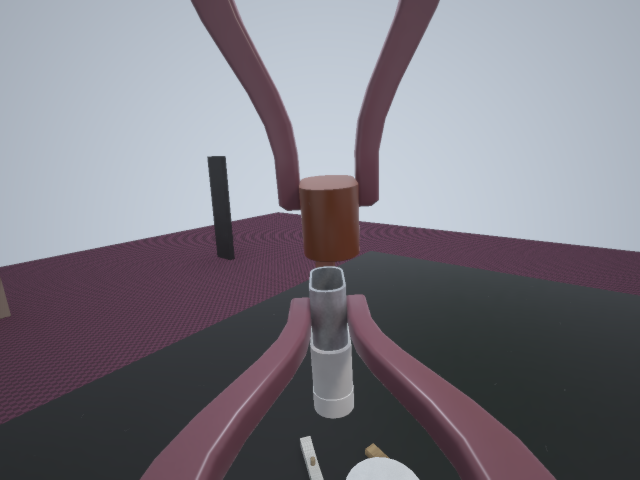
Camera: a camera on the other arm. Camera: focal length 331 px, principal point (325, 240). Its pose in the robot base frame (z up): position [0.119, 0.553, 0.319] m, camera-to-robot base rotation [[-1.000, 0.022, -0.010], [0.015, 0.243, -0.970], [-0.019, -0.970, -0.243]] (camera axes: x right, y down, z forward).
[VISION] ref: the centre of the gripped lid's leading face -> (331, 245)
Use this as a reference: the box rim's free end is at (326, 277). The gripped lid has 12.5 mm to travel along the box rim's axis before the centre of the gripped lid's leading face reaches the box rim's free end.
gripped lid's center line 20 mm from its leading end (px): (328, 190)
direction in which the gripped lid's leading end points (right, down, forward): [0.06, 0.95, 0.32]
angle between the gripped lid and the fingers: 0°
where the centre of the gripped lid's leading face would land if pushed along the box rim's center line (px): (332, 277)
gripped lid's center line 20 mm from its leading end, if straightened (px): (328, 189)
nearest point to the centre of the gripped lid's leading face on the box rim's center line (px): (325, 245)
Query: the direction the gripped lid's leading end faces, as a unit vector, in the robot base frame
[-0.04, -0.08, -1.00]
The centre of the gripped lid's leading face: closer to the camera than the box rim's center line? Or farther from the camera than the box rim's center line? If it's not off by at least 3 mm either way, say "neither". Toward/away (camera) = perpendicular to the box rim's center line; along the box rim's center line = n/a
neither
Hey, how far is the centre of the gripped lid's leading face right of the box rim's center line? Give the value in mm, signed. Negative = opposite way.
2.2
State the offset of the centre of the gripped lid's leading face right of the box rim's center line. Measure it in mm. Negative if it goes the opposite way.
2.2
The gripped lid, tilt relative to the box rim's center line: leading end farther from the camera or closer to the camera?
farther
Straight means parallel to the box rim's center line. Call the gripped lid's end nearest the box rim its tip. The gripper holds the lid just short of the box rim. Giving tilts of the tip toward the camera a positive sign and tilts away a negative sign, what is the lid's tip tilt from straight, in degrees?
-4°
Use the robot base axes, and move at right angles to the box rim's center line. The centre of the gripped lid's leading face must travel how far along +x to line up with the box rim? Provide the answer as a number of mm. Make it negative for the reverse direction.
2.2
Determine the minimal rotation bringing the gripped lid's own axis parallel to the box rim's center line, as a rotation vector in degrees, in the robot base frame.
[4, 0, 0]
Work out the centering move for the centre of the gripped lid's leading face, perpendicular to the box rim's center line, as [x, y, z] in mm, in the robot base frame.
[2.2, -0.3, -0.1]
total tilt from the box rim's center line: 4°
